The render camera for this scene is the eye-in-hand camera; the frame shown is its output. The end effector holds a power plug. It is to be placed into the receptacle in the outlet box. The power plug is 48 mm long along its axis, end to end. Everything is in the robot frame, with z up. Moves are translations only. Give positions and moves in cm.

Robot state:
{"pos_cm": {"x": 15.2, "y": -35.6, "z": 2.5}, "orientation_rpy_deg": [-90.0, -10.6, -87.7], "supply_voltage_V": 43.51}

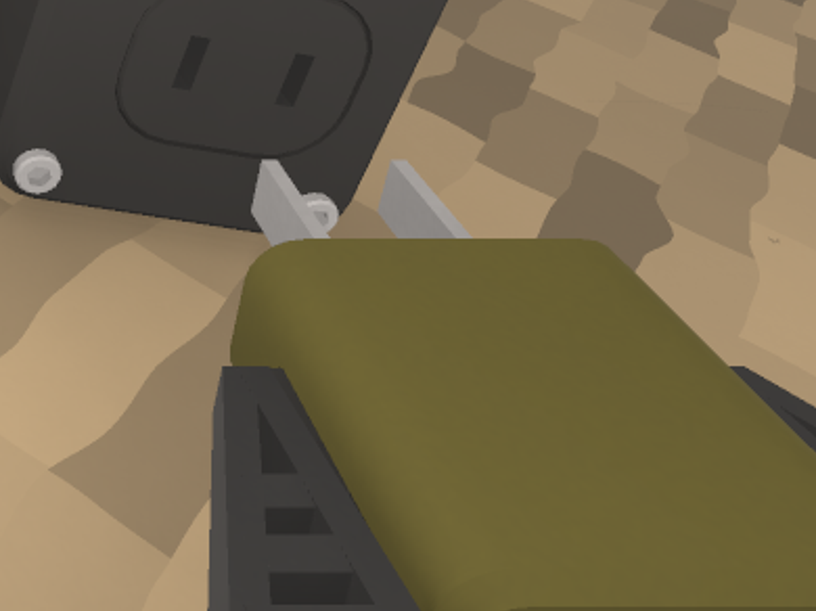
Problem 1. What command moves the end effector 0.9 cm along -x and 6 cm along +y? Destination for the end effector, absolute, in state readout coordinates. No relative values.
{"x": 14.3, "y": -29.6, "z": 2.5}
